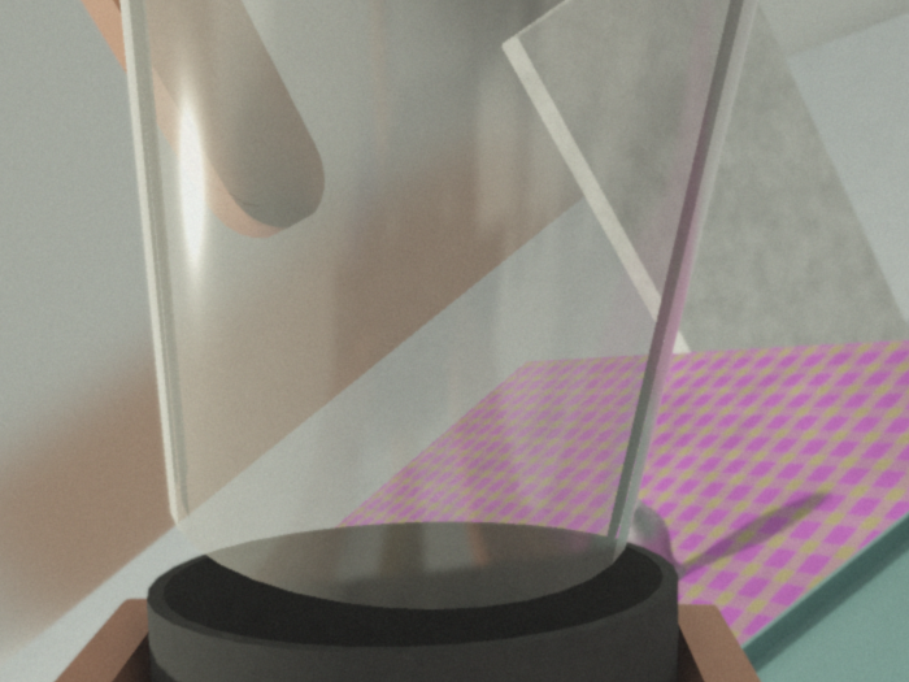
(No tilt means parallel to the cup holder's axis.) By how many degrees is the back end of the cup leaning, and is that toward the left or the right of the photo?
5°, toward the right.
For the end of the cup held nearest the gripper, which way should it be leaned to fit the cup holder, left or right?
left
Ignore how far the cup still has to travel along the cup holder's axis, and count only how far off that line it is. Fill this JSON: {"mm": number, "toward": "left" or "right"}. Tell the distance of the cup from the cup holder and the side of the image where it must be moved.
{"mm": 1, "toward": "right"}
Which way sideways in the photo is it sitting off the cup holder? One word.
left
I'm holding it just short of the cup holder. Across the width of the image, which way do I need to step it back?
To the right.
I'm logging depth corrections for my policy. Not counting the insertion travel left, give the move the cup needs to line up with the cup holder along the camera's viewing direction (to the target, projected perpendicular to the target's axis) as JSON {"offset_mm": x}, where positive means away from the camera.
{"offset_mm": -2}
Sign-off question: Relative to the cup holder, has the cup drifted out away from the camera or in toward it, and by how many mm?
Out away from the camera, 2 mm
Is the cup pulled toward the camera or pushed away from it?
pushed
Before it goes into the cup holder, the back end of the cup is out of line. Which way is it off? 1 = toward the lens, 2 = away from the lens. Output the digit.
1
